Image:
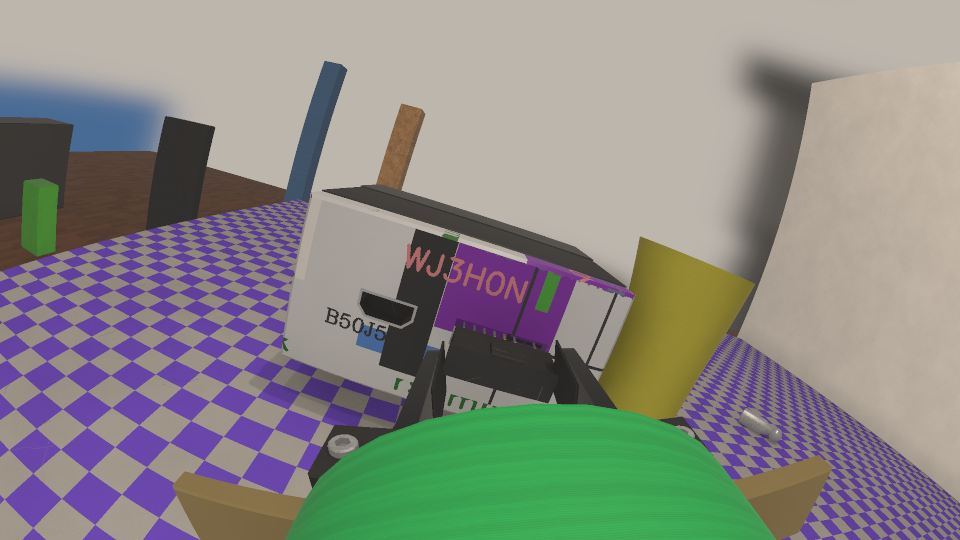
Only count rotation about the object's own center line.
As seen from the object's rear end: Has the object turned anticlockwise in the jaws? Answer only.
No

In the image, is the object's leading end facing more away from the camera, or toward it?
Away

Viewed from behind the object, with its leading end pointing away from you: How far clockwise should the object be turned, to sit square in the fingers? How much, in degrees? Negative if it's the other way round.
-18

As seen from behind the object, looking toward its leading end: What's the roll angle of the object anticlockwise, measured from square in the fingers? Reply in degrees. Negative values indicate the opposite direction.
-18

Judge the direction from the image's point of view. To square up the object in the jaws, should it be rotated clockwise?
No
